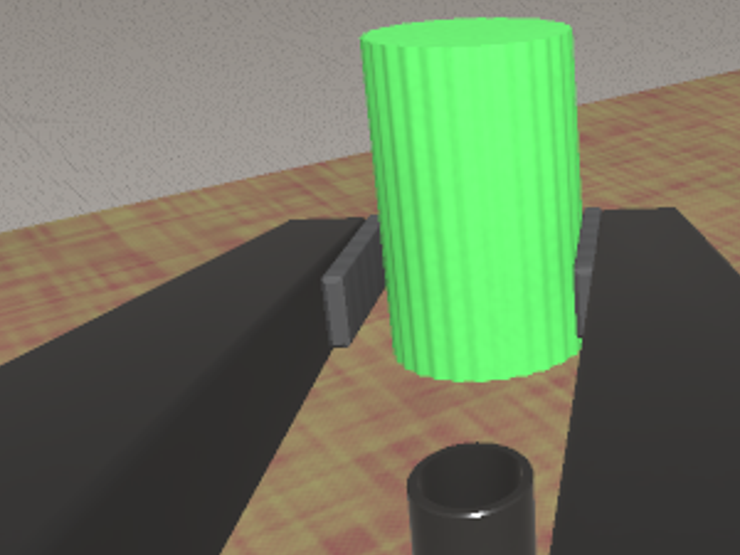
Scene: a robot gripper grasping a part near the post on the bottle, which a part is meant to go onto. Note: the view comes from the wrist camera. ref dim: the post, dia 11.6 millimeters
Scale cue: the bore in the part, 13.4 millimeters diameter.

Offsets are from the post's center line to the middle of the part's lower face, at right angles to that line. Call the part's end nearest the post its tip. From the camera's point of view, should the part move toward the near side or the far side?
Toward the near side.
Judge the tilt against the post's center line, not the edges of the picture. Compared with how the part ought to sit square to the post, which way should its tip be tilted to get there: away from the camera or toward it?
Away from the camera
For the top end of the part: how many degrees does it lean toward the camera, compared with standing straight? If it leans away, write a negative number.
-7°
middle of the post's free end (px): (470, 476)
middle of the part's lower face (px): (492, 341)
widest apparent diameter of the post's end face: 128 px
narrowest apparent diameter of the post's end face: 74 px
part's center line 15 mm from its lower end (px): (480, 186)
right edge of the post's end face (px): (533, 470)
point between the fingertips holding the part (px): (488, 240)
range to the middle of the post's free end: 11.3 cm
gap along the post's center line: 0.011 m
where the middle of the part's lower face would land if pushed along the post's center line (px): (497, 441)
